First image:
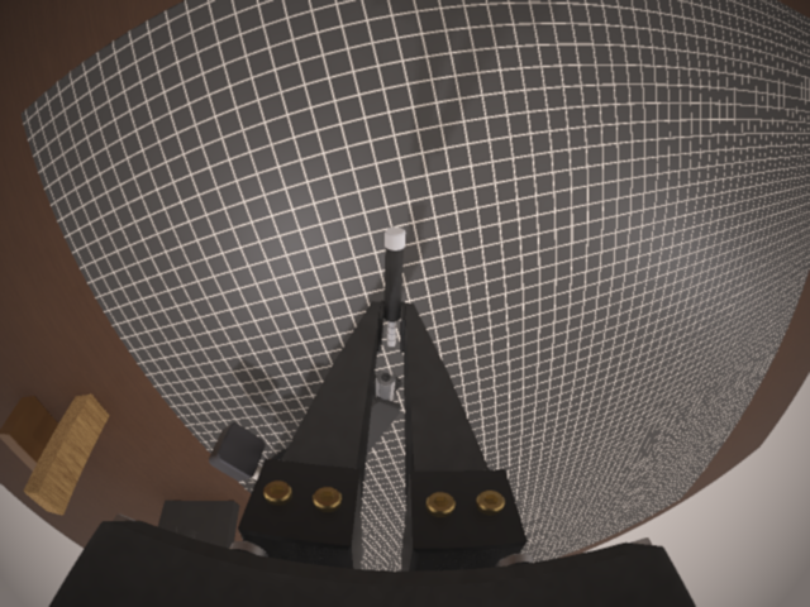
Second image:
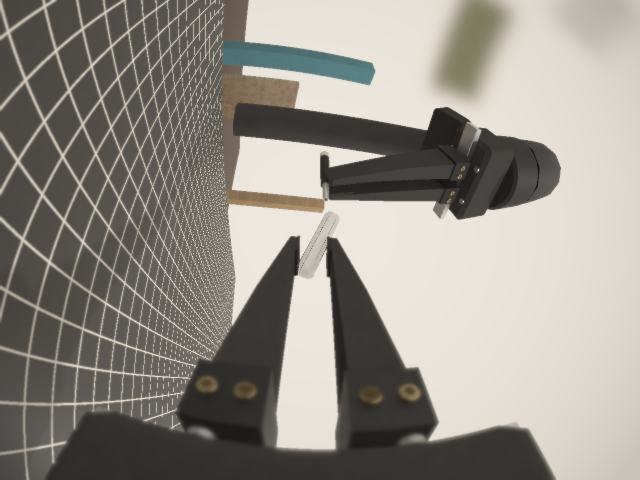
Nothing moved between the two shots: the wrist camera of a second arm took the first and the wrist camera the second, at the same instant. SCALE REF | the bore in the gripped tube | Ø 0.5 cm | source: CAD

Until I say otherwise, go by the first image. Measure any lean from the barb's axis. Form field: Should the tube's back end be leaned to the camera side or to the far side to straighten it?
The back end should be leaned 20° to the camera side.
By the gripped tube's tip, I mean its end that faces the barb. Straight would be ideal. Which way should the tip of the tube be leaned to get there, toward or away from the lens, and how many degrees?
Away from the lens, 20°
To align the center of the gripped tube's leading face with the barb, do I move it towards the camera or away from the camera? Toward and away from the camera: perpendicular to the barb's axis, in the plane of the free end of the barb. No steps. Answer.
away
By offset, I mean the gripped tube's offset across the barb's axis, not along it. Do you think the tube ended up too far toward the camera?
Yes
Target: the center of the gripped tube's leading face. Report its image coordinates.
(385, 377)
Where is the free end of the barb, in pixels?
(391, 344)
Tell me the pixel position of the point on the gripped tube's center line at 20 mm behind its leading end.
(384, 390)
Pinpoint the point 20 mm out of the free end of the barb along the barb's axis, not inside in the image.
(390, 372)
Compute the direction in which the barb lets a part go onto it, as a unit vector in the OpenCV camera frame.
[0.04, -0.83, -0.55]
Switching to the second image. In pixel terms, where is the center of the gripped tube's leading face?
(332, 217)
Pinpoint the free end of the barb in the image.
(325, 199)
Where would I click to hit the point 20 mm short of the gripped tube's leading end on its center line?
(321, 239)
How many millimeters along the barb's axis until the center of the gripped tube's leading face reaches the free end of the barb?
20 mm
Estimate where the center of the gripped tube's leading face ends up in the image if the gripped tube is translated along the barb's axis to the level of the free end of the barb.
(331, 197)
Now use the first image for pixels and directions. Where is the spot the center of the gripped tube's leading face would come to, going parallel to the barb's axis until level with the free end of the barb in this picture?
(386, 348)
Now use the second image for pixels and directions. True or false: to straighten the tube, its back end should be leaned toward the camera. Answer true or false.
false
